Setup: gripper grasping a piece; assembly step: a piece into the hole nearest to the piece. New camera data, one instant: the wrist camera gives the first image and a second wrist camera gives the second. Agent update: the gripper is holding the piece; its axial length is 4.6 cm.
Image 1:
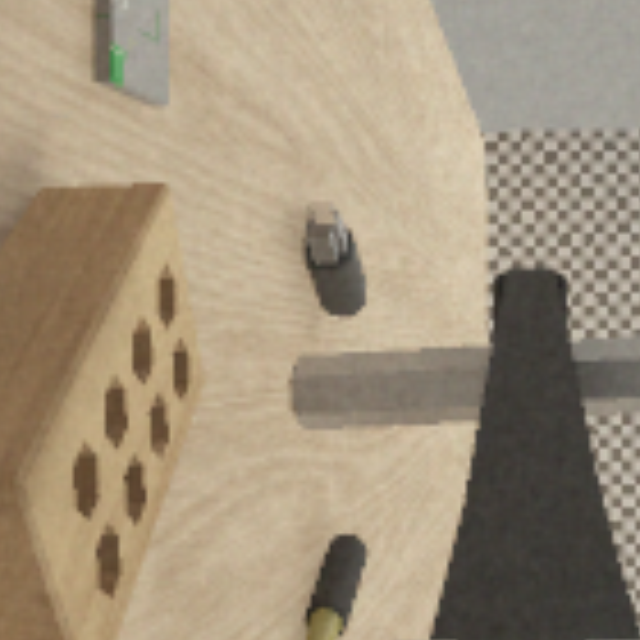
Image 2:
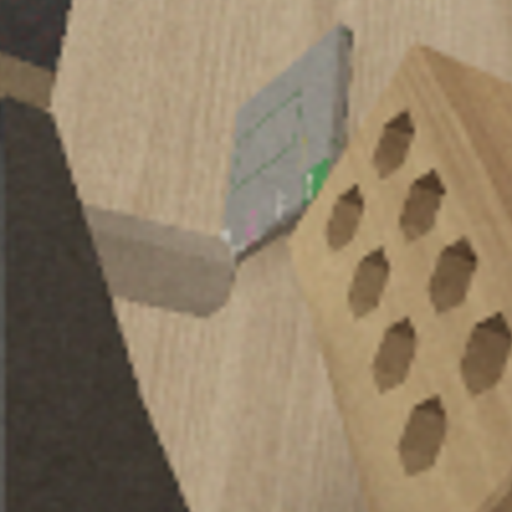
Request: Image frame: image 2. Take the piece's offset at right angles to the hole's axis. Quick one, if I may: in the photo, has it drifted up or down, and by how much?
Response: Up, 1.7 mm
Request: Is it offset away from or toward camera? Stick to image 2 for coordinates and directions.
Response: Away
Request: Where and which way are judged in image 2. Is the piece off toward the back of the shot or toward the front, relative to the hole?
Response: Toward the back
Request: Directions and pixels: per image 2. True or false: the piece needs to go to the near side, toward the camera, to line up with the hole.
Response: True
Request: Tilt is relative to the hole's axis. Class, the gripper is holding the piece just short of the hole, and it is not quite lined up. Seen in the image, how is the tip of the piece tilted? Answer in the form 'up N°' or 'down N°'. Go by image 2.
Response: up 5°
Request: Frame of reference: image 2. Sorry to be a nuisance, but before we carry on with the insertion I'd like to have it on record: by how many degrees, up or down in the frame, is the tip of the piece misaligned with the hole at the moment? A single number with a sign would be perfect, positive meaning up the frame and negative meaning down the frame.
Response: +5°
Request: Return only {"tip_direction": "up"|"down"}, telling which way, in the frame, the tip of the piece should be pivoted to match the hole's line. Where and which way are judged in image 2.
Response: {"tip_direction": "down"}
